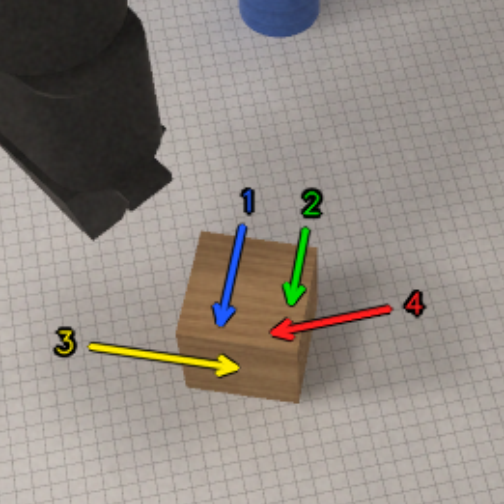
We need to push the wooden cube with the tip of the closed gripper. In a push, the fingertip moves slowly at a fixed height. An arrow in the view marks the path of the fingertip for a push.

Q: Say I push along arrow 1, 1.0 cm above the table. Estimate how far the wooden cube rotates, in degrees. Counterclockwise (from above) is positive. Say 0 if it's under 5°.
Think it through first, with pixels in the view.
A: The push goes from [242, 227] to [220, 322].
In the view, it goes mostly down.
The center of mass is at [250, 318]. Projected to the push's height, it's at [252, 336].
The push's line passes left of the center of mass.
Pushing down, left of the center of mass, turns it counterclockwise.
Answer: 46
